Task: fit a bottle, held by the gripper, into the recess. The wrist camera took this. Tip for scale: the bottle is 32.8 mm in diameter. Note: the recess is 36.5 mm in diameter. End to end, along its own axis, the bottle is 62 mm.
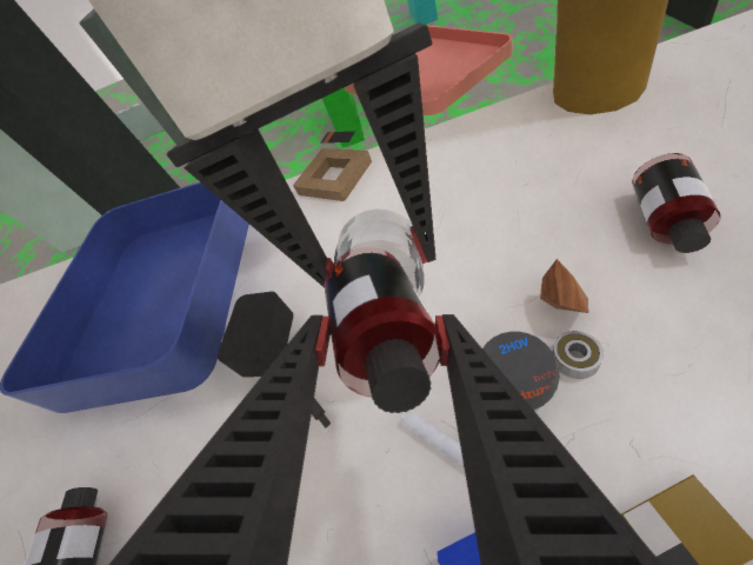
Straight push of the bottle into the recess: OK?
Not yet. Tilt the bottle's back end 11.4° left and 2.8° away from the camera, pivoting on its leading end. Move the bottle 6 mm right and 7 mm away from the camera. Then slide it straight in.
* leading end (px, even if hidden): (364, 282)
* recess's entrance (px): (378, 281)
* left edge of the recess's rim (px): (337, 280)
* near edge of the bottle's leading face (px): (365, 249)
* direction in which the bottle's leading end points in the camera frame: [-0.19, -0.47, 0.86]
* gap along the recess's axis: 12 mm
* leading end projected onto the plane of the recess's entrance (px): (365, 268)
